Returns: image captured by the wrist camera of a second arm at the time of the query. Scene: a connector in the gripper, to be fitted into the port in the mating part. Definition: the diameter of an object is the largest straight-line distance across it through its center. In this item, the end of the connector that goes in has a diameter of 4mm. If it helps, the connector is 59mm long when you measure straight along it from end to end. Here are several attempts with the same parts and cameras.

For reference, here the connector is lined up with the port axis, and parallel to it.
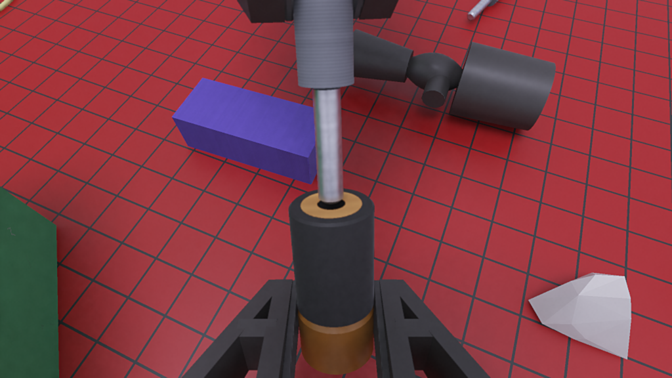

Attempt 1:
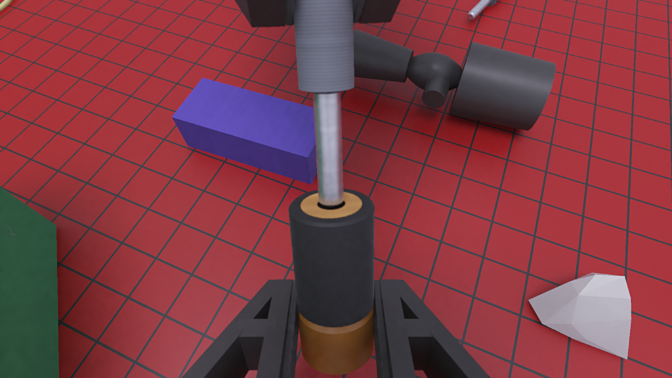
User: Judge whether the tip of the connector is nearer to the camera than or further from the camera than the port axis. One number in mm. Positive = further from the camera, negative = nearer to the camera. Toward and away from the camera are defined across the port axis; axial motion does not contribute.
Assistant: 0.0
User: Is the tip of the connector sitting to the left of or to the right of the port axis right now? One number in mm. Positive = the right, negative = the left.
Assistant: 0.0

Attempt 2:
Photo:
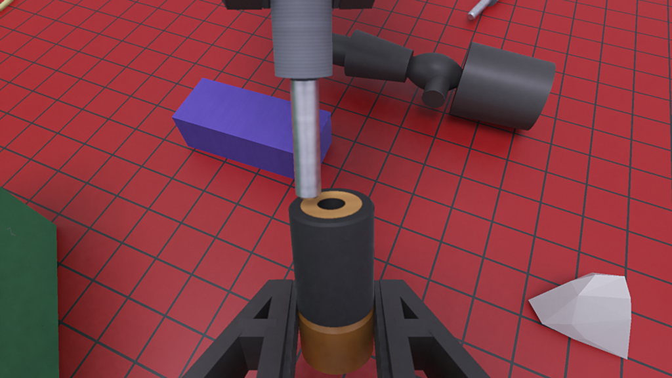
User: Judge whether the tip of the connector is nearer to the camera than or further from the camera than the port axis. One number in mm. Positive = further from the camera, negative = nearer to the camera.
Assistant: -1.2
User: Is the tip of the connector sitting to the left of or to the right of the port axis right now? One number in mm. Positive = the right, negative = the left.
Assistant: -3.5

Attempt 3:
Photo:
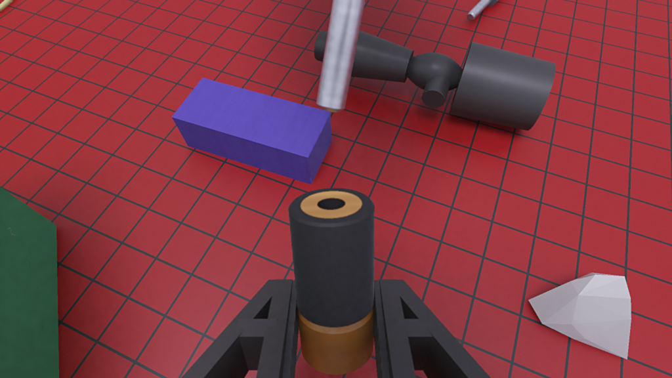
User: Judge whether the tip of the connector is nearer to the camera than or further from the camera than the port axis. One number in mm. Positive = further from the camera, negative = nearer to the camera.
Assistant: -2.4
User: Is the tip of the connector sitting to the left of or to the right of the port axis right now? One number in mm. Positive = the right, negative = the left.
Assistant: +0.3

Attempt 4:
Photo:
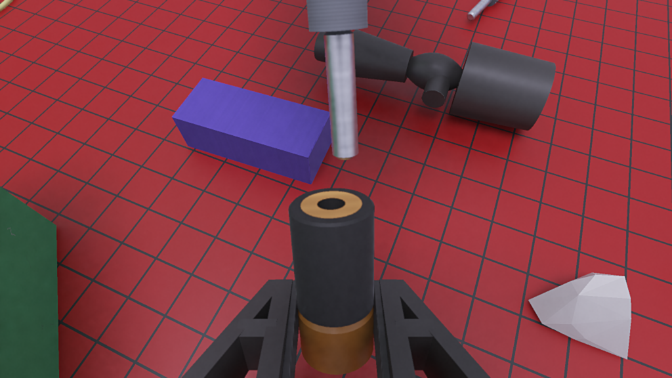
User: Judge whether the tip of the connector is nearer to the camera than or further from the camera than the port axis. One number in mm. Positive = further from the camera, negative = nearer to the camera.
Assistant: +0.5
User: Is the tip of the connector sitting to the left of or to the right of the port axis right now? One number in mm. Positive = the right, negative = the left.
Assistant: +2.5

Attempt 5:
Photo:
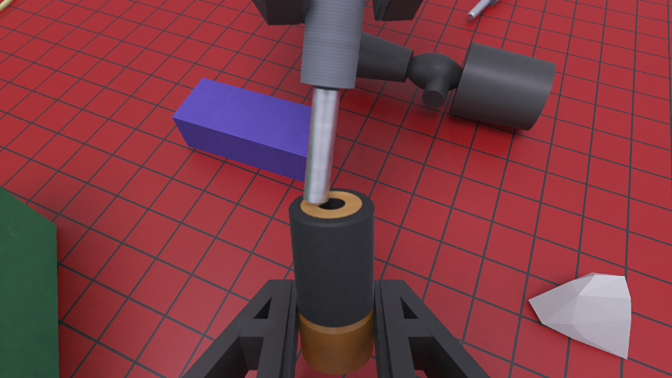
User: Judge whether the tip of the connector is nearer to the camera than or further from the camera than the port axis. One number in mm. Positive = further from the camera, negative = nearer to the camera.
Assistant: -0.3
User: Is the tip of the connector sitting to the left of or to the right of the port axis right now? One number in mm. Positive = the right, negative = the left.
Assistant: -2.5

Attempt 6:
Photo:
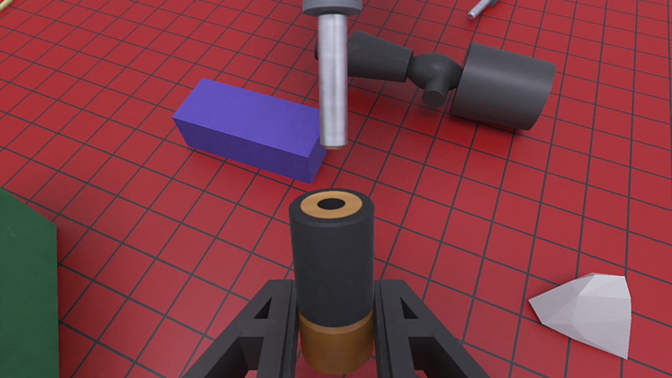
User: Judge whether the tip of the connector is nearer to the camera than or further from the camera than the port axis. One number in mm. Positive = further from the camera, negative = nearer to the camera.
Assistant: -2.1
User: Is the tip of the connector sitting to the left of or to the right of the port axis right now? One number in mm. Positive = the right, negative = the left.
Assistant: +0.7

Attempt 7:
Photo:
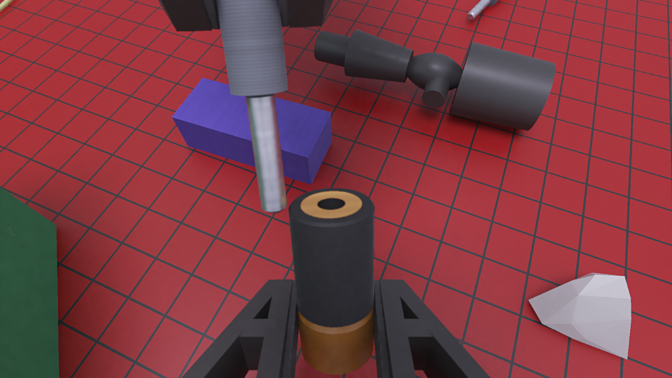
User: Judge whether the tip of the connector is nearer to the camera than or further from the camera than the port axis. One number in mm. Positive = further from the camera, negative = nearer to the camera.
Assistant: -0.9
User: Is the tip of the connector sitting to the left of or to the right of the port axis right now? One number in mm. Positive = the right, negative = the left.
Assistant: -8.9
